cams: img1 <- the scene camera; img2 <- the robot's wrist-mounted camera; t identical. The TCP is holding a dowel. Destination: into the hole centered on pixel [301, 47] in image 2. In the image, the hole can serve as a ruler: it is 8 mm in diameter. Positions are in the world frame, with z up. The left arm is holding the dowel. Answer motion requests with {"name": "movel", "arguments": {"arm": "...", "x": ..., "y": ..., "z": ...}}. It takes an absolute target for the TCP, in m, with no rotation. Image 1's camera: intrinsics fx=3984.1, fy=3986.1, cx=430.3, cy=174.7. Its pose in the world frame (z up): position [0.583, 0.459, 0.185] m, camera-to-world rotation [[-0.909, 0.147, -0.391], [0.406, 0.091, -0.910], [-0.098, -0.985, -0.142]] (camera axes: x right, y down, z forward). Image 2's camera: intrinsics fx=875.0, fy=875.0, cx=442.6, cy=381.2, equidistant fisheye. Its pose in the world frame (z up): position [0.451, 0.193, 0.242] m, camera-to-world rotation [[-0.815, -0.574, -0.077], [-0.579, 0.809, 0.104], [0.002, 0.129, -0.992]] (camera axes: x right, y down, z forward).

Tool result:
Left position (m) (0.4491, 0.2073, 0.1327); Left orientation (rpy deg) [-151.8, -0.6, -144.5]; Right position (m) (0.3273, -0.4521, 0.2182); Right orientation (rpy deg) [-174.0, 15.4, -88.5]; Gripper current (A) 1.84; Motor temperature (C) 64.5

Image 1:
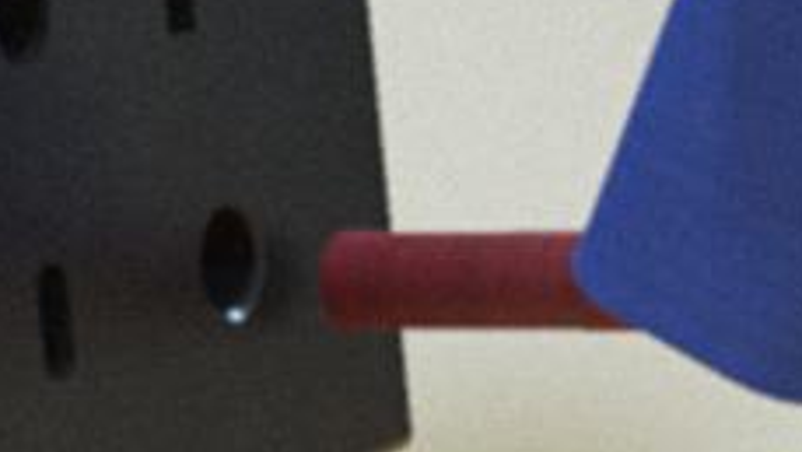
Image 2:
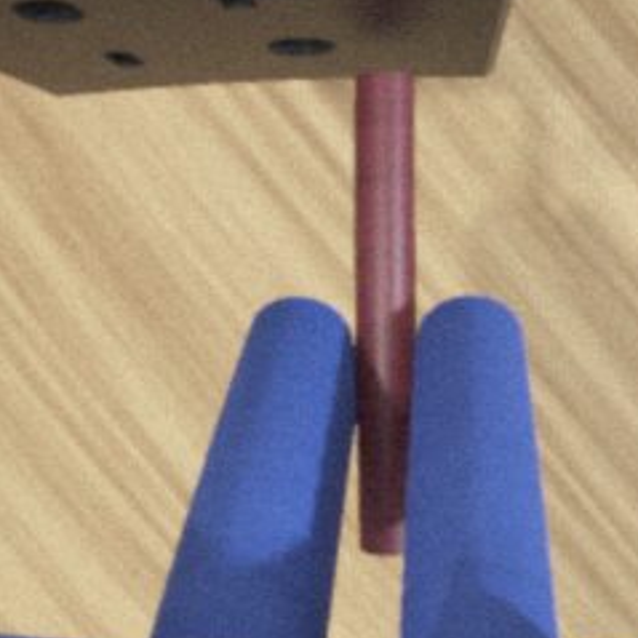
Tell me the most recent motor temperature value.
64.5 C
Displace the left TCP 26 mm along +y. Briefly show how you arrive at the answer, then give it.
Now at (0.4491, 0.2073, 0.1327)
Move by (0.0000, 0.0260, 0.0000)
x: 0.4491 + 0.0000 = 0.4491
y: 0.2073 + 0.0260 = 0.2333
z: 0.1327 + 0.0000 = 0.1327
Final answer: {"name": "movel", "arguments": {"arm": "left", "x": 0.4491, "y": 0.2333, "z": 0.1327}}
